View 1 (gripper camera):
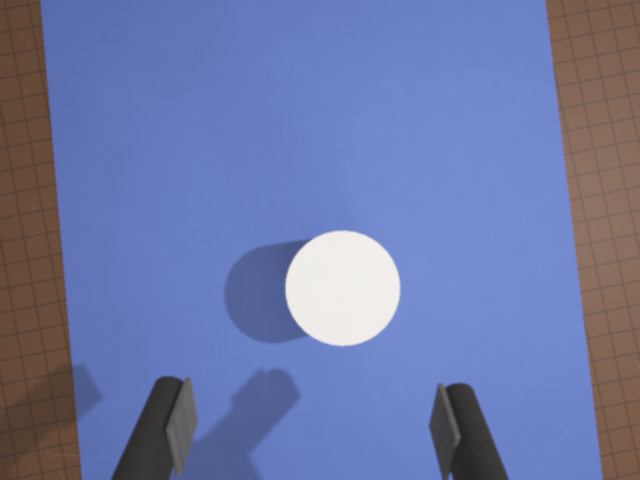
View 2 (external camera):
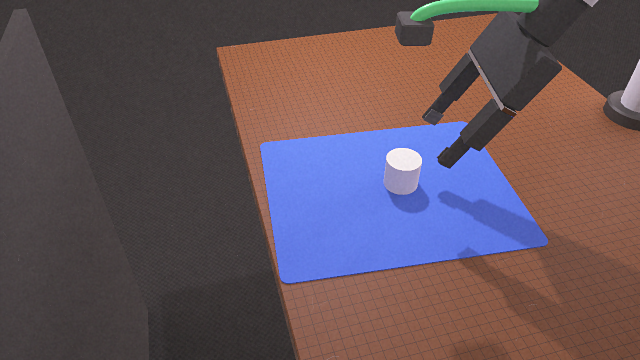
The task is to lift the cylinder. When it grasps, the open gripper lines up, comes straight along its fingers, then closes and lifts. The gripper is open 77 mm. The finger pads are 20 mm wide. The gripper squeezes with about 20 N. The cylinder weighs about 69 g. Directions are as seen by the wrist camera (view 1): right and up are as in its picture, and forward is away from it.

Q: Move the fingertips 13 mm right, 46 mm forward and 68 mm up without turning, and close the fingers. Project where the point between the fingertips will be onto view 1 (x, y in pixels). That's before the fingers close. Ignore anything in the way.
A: [346, 204]

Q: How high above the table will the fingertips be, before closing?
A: 38 mm

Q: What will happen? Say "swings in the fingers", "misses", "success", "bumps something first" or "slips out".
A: slips out
